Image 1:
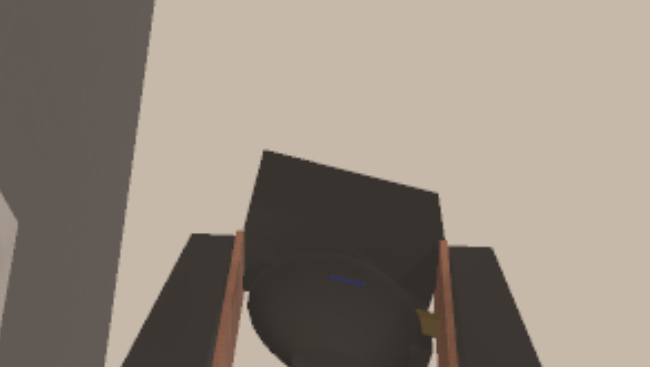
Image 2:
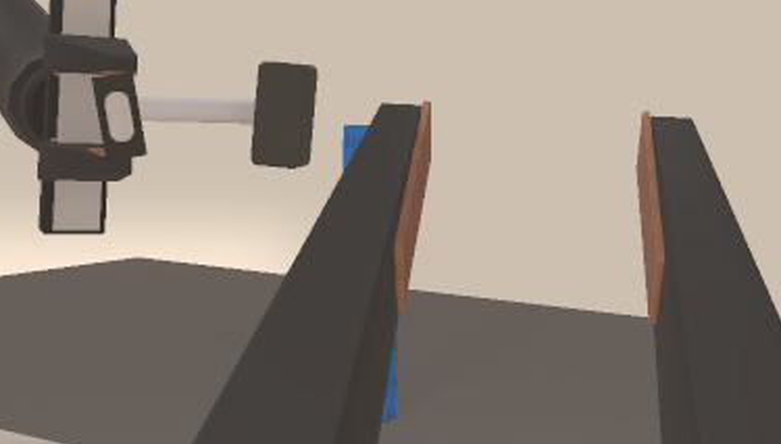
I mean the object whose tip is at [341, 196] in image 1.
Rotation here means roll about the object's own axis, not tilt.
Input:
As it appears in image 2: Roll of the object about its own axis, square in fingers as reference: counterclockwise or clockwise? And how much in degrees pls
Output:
Counterclockwise, 12°

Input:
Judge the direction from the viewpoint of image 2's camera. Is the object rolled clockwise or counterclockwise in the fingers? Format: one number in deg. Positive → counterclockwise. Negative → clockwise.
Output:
+12

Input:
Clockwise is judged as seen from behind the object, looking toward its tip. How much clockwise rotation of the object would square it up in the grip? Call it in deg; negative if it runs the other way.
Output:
-12

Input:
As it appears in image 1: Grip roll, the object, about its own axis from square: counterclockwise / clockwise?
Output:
Clockwise
